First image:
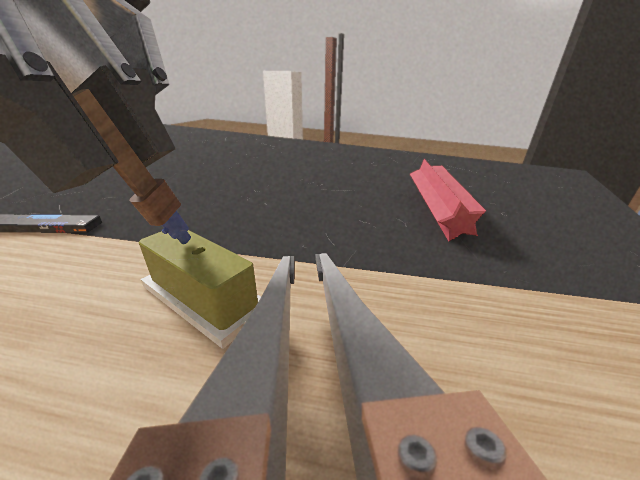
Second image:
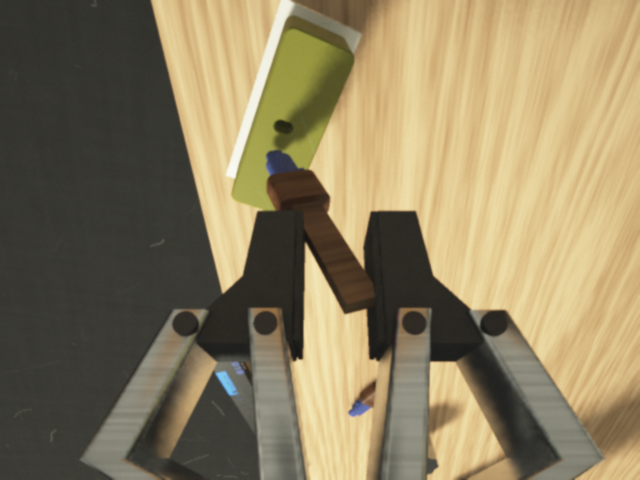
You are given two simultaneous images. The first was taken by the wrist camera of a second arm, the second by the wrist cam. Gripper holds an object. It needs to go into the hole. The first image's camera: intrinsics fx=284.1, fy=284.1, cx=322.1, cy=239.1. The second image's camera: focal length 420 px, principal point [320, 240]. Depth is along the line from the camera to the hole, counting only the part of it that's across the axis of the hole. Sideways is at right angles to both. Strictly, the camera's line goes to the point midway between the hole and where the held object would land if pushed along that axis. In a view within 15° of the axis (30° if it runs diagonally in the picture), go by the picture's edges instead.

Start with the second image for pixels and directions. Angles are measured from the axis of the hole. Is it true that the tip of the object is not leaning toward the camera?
No

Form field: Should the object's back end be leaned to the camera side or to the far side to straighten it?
The back end should be leaned 5° to the camera side.

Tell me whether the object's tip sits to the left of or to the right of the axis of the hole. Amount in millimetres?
left, 2.3 mm

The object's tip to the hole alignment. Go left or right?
right

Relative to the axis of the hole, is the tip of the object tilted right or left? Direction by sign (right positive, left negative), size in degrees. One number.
-19

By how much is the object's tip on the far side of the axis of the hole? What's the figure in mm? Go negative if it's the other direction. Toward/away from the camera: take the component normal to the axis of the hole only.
8.1

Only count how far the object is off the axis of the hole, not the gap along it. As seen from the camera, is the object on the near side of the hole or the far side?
far

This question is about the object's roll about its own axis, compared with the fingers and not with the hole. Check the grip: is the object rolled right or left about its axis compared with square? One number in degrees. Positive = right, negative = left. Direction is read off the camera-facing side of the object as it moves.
5

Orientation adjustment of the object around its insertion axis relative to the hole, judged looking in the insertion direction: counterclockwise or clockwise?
clockwise

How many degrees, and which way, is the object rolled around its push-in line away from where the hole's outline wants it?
19° counterclockwise.
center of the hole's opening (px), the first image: [198, 250]
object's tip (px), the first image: [186, 240]
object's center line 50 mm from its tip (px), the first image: [104, 133]
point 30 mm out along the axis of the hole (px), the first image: [182, 183]
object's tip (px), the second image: [274, 155]
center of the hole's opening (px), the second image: [283, 127]
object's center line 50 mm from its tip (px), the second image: [339, 266]
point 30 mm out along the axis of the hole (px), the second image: [281, 172]
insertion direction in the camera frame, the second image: [-0.05, -0.58, 0.82]
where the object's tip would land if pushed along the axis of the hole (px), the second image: [274, 152]
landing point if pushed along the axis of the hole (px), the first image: [187, 244]
